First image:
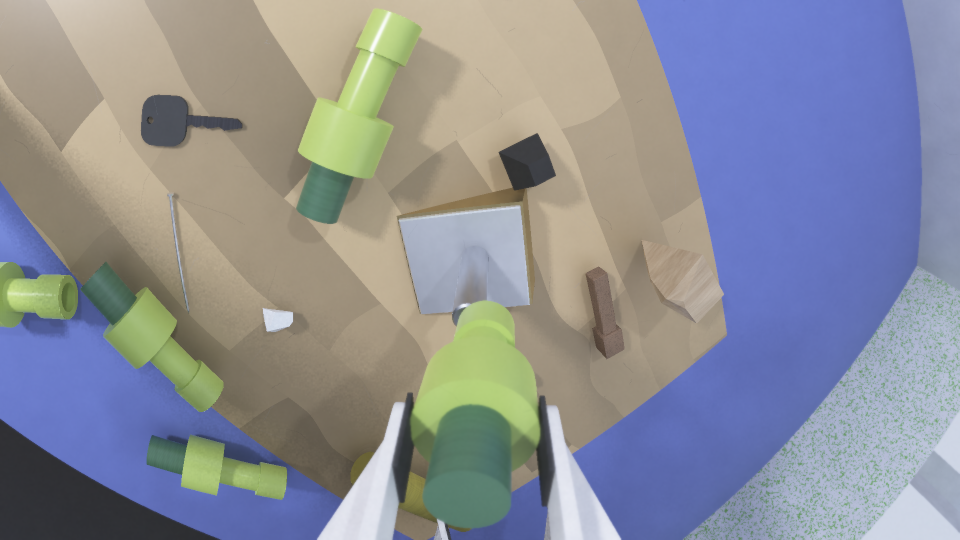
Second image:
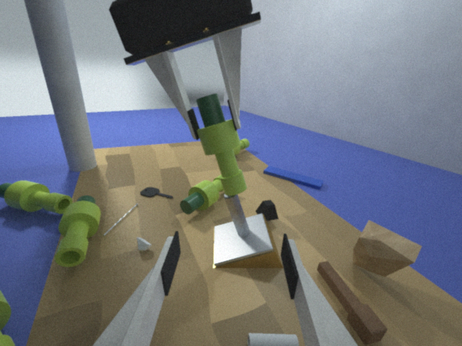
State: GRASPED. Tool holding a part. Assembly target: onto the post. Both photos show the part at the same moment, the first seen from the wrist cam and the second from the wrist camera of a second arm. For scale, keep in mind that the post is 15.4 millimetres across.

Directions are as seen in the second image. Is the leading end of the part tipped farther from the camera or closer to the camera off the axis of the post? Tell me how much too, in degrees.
closer, 10.9 deg

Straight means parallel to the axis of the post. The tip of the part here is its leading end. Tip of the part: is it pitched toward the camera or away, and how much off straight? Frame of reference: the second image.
Toward, 10.9°

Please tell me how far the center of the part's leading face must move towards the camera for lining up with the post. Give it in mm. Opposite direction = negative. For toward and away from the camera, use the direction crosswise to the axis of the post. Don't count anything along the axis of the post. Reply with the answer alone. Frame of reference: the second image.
-3.3

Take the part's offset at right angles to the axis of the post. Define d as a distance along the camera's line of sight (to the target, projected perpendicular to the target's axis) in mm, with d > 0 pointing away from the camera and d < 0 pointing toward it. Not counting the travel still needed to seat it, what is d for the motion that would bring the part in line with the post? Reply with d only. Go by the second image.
3.3
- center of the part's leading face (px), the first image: (486, 326)
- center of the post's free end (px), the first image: (468, 319)
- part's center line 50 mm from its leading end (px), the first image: (479, 389)
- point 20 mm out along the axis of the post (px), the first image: (465, 347)
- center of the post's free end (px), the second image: (230, 193)
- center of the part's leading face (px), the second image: (235, 190)
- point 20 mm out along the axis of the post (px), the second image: (224, 178)
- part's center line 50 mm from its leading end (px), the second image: (222, 146)
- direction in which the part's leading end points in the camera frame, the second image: [0.29, 0.92, 0.25]
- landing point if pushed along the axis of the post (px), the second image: (236, 193)
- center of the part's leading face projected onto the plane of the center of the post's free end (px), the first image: (486, 322)

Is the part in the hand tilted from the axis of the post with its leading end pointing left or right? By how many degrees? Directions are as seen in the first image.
right, 1.8 deg

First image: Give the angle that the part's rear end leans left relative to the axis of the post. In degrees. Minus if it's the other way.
1.8

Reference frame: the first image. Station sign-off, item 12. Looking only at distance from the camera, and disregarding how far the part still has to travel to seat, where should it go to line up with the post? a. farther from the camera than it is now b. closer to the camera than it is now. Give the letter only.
b
